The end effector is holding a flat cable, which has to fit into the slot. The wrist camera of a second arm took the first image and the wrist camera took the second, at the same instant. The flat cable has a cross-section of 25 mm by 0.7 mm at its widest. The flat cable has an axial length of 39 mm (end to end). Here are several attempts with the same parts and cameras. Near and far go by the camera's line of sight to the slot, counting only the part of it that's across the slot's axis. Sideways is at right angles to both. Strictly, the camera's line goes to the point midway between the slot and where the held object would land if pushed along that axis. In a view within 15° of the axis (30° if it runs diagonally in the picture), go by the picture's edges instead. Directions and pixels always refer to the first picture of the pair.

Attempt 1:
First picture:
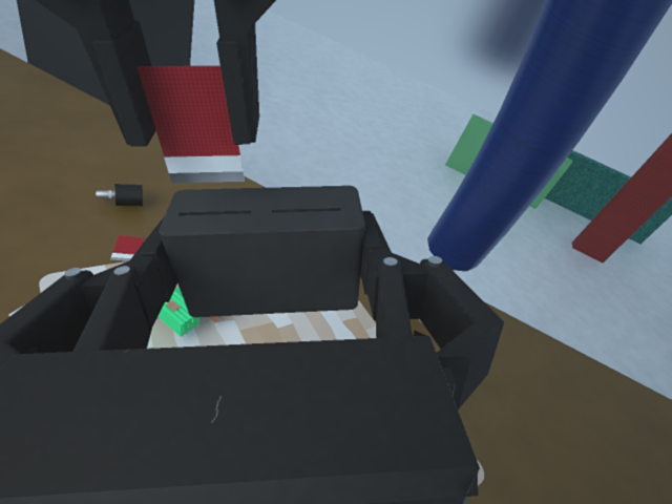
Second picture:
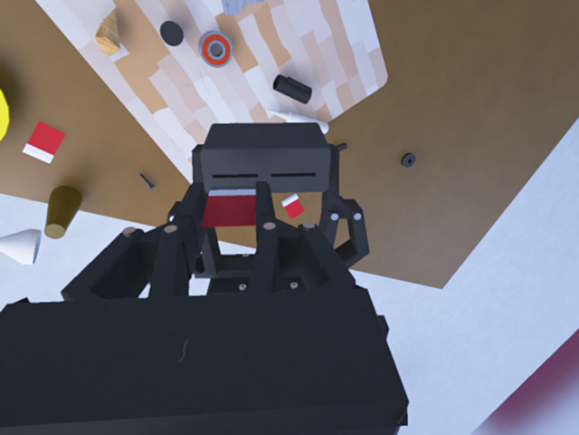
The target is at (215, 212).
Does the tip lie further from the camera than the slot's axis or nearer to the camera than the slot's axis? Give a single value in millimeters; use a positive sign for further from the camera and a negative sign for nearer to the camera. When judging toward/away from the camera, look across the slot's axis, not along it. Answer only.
0
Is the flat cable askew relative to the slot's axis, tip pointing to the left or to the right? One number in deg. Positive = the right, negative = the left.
0
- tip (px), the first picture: (208, 181)
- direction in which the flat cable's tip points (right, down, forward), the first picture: [-0.02, 0.74, 0.67]

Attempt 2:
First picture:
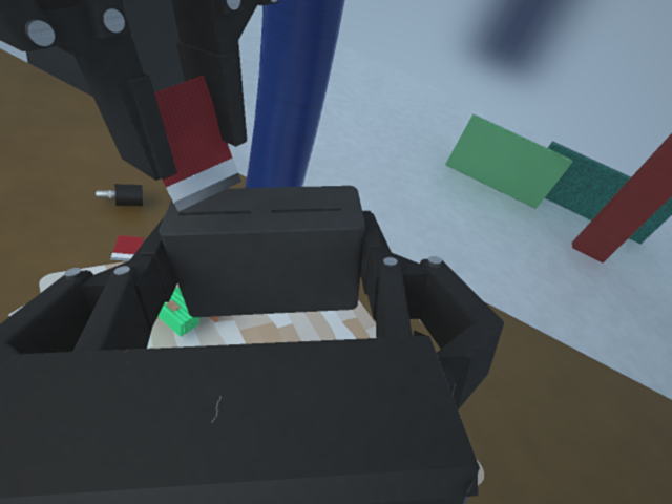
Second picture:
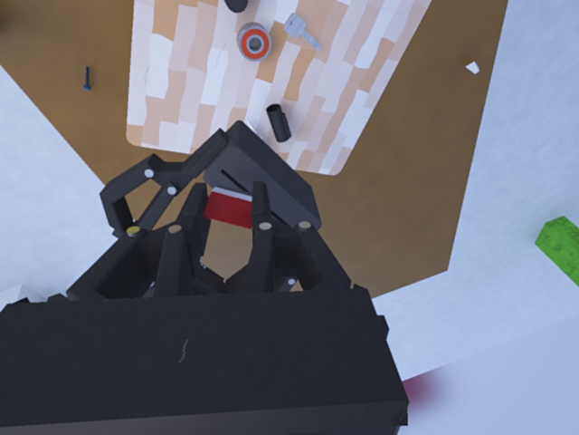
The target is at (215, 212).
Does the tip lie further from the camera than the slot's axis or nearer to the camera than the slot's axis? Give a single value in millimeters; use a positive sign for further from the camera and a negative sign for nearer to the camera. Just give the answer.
1
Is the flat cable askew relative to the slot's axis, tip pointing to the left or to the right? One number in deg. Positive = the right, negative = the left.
9
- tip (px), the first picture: (210, 195)
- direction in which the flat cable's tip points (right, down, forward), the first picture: [0.14, 0.73, 0.67]

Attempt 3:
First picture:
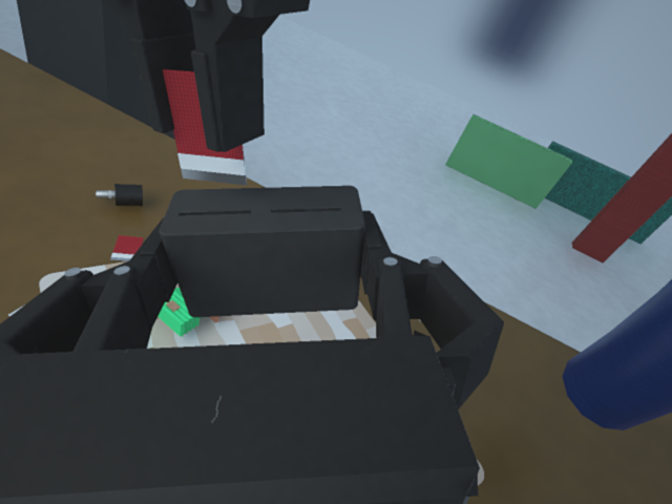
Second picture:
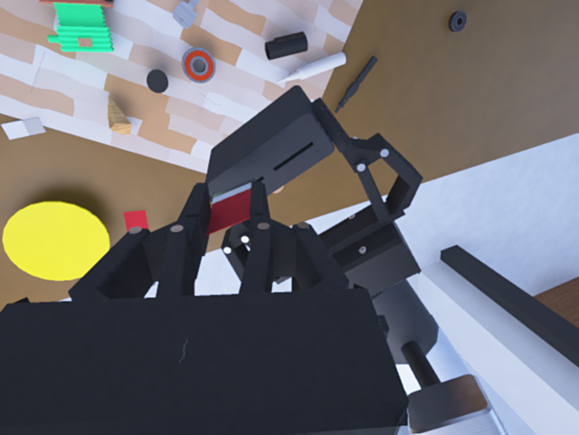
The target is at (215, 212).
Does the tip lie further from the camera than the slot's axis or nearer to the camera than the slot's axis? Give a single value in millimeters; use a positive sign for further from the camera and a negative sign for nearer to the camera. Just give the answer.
9
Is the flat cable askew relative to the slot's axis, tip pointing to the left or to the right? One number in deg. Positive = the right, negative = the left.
-3
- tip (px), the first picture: (214, 181)
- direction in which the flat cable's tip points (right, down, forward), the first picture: [-0.04, 0.80, 0.60]

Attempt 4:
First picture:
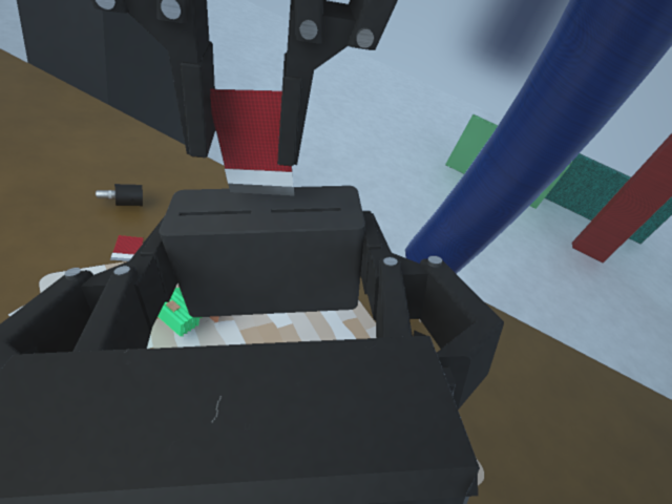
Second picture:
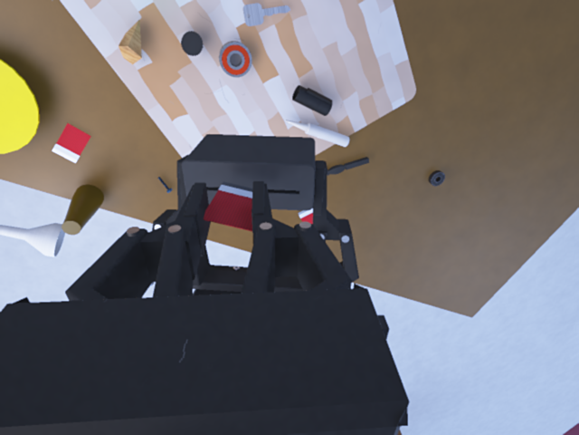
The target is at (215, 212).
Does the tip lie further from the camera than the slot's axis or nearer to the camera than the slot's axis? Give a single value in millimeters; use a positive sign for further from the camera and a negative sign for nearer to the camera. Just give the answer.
1
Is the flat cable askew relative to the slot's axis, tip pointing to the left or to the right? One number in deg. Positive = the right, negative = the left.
2
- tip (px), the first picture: (262, 193)
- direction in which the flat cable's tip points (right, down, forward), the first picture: [0.02, 0.74, 0.67]
